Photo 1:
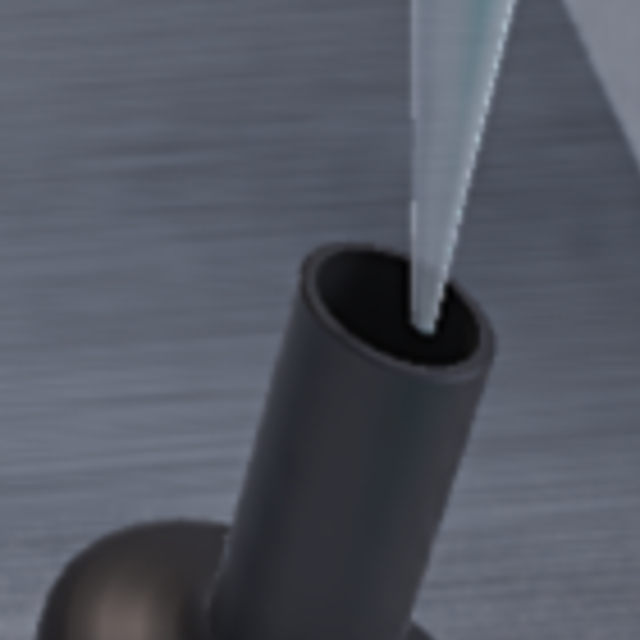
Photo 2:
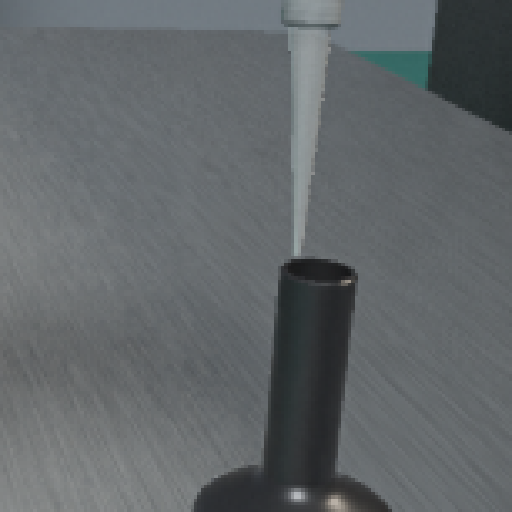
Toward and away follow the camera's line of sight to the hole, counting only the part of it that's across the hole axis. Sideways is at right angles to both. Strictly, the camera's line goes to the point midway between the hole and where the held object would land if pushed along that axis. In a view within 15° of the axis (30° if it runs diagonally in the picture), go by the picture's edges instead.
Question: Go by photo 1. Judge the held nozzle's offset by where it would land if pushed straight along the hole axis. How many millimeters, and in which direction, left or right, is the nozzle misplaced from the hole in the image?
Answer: 2 mm, right
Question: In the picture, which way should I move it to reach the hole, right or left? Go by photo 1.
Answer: left
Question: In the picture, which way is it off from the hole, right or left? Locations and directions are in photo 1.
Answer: right
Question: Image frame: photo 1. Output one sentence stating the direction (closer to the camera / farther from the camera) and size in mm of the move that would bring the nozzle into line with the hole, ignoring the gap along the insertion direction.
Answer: Move it 4 mm farther from the camera.
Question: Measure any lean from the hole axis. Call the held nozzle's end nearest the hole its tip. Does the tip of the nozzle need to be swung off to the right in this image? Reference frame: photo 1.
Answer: No.
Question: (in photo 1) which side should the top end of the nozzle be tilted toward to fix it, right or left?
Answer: right
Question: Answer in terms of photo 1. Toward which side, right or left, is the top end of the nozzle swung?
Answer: left
